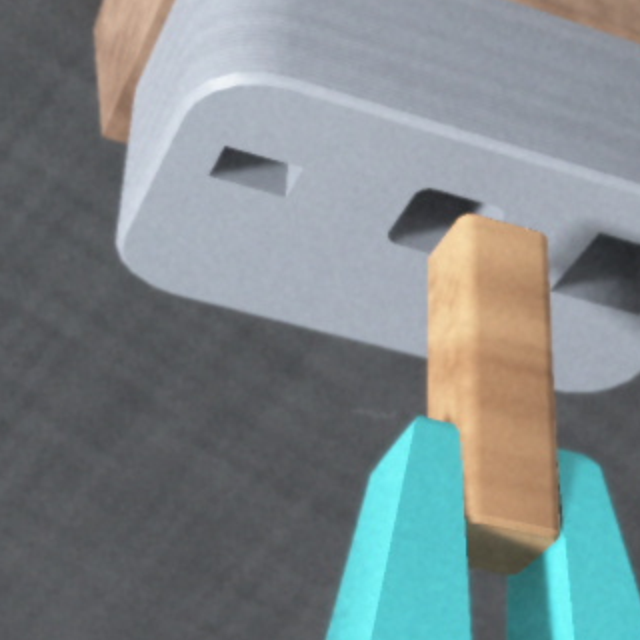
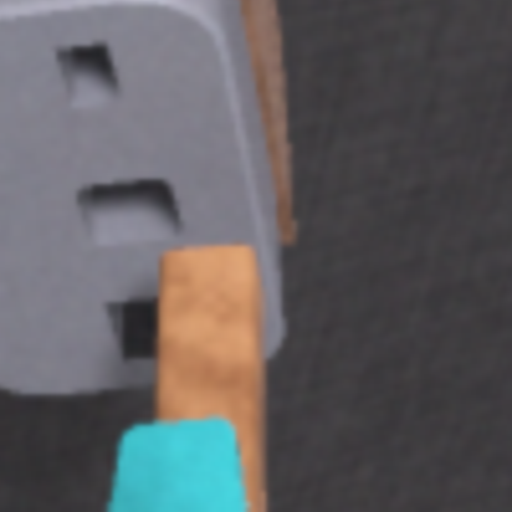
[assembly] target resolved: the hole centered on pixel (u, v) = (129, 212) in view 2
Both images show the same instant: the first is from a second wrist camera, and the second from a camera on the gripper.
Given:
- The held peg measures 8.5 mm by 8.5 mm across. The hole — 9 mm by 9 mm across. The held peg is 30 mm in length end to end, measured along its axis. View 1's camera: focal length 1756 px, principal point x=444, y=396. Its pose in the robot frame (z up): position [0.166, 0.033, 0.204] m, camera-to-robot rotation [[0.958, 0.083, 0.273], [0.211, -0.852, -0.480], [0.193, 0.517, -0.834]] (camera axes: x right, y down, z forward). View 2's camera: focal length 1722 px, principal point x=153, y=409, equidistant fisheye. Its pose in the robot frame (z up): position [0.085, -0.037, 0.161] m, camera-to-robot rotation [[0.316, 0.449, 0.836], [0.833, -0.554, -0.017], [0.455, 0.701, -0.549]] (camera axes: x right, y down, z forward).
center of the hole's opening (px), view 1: x=445, y=225
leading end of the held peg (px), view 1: x=487, y=246
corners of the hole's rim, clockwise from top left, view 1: x=420, y=184, x=509, y=210, x=468, y=264, x=382, y=240
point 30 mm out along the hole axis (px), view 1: x=446, y=506
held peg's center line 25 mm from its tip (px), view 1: x=492, y=498
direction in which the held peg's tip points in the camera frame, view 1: [0.00, -0.86, 0.51]
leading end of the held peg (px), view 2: x=212, y=271
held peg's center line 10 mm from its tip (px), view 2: x=211, y=364
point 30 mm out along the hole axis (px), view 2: x=127, y=491
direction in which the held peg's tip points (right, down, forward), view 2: [0.03, -0.85, 0.53]
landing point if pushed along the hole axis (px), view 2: x=210, y=207
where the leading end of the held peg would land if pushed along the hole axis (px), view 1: x=485, y=180

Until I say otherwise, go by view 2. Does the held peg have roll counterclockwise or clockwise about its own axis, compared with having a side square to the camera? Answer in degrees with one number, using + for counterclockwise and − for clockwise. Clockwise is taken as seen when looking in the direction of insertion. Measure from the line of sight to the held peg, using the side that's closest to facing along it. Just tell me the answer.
+8.6

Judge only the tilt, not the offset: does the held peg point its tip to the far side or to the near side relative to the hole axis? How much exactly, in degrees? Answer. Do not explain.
near side, 1.2°

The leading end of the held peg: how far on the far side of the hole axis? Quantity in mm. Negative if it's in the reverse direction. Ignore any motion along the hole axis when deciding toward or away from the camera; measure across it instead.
-0.6

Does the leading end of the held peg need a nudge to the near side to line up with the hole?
no

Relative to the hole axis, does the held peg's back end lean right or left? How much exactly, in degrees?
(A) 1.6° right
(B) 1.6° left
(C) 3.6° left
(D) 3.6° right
B

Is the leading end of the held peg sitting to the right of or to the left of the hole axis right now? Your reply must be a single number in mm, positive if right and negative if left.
+7.5

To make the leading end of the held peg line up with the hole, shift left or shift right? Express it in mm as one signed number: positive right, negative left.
-7.5
